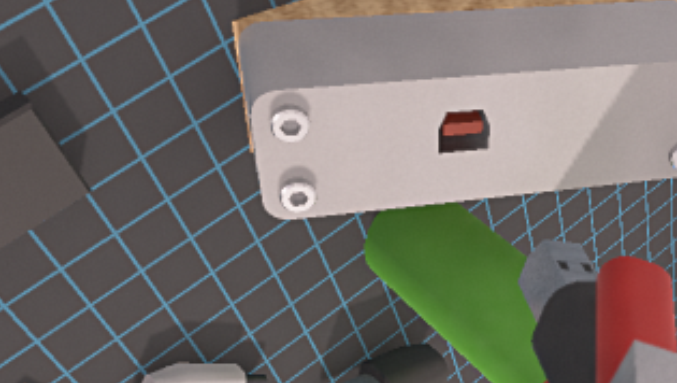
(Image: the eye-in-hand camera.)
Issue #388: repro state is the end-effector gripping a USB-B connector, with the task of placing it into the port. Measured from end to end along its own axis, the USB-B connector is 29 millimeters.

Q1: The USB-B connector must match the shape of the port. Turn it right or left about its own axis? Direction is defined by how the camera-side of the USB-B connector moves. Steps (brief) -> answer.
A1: Across its tip, its midline runs from (525, 259) to (578, 264)
Matched to the port, that would run from (524, 266) to (579, 258)
So it's rolled about 16° right
Final answer: left
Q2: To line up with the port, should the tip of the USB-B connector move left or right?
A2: left
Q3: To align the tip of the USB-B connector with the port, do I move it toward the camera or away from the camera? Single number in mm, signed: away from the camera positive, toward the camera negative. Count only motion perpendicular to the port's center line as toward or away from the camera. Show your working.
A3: Tip at (552, 262), port at (464, 131)
Gap along the axis ≈ 40.4 mm
Pushed straight in, it lands at (479, 94)
Its miss has a component of 27.8 px toward the camera
Scale that way ≈ 5.12 px/mm
Offset = 27.8 / 5.12 = 5.4 mm
Final answer: 5.4
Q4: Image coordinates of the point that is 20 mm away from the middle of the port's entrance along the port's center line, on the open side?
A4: (494, 208)
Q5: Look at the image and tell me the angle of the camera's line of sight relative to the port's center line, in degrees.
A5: 38°
